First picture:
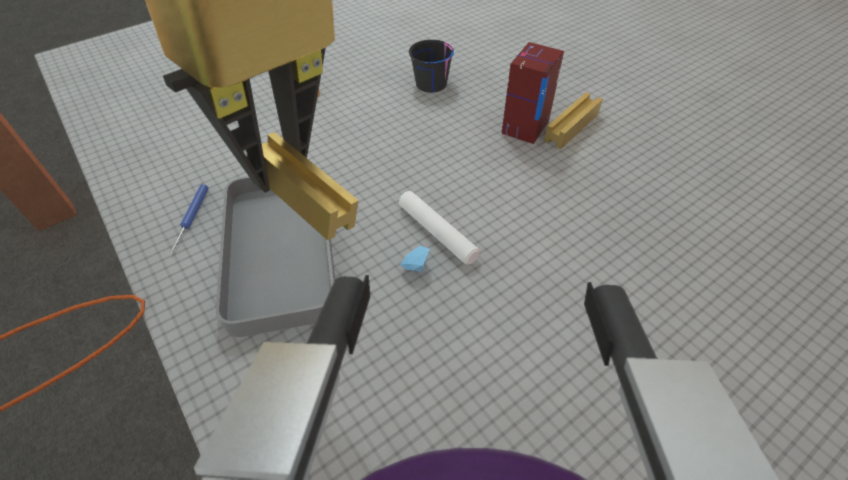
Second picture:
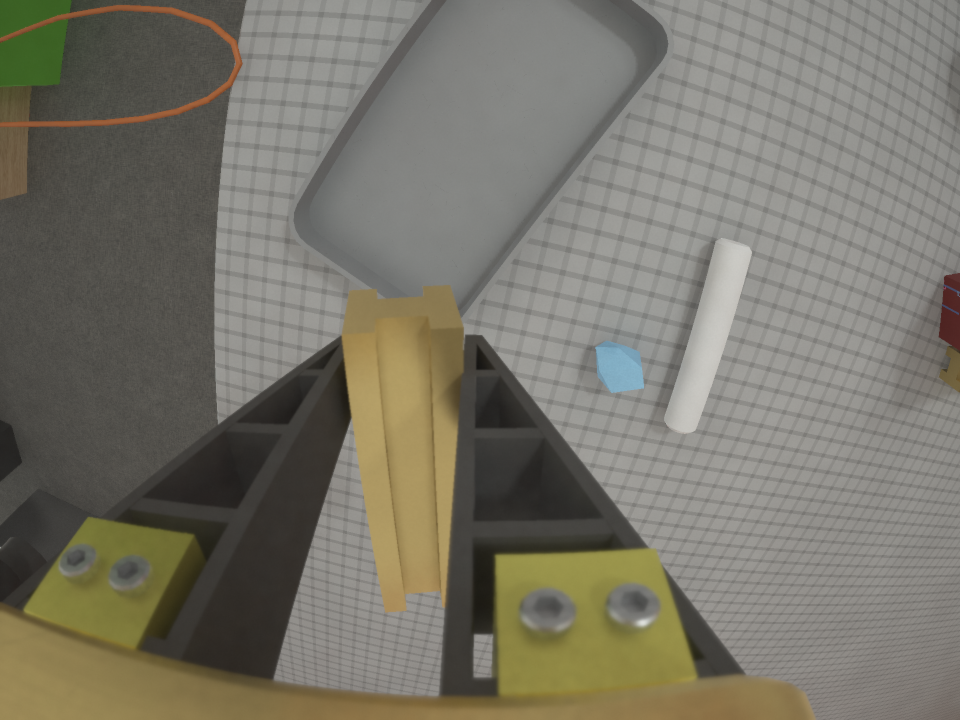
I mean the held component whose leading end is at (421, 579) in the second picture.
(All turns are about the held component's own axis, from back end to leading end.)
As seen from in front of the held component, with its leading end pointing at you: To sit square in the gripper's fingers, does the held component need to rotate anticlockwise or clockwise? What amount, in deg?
Anticlockwise, 9°
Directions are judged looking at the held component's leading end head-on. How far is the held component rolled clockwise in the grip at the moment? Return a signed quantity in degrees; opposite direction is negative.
9
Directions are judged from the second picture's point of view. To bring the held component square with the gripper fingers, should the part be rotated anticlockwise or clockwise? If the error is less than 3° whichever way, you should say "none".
Clockwise
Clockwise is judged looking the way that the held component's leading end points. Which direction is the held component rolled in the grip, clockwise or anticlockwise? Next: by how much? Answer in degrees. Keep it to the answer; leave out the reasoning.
Anticlockwise, 9°
